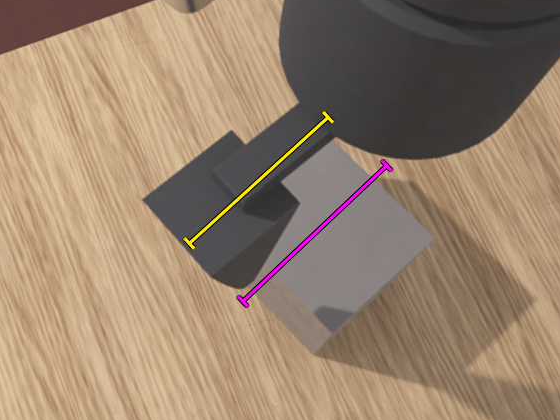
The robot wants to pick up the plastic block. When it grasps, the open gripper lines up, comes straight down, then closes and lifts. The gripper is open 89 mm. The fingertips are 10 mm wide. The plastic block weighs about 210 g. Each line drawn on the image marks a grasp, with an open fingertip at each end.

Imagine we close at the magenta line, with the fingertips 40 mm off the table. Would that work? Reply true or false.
true
